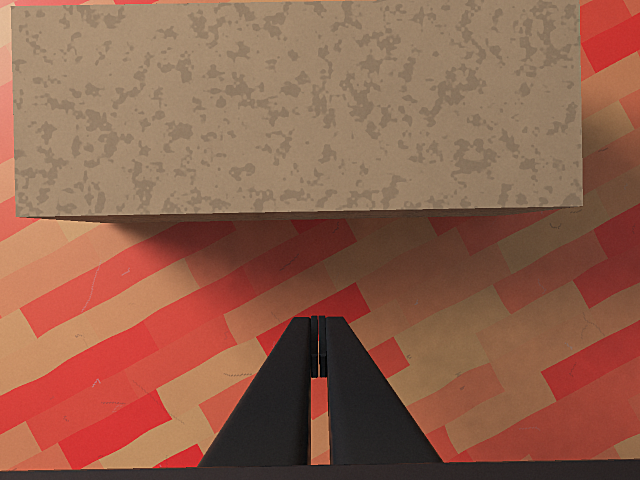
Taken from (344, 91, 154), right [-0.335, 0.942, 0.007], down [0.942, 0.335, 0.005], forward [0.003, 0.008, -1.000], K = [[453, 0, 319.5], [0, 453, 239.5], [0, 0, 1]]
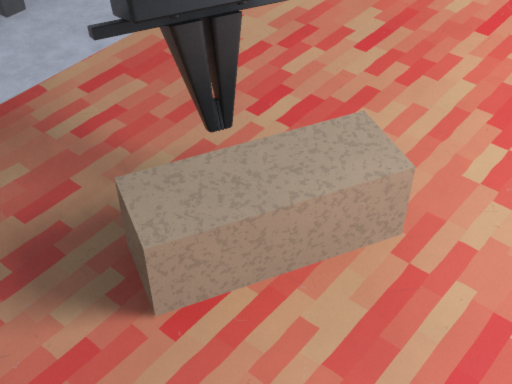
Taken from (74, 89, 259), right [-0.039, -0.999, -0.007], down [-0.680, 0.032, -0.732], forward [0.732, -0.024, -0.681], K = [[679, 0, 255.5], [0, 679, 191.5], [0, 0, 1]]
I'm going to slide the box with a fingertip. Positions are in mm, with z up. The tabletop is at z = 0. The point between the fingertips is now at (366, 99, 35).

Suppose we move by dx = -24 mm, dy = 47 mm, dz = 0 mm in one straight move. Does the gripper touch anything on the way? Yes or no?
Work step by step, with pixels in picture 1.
Path of the gripper's tip: (318, 325) to (517, 299)
Height above the table: 35 mm to 35 mm
Nothing is in the way.
Answer: No

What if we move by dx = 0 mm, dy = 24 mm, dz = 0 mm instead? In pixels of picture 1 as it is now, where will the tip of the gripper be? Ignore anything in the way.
(403, 355)

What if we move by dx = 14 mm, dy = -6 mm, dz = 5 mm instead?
(277, 374)
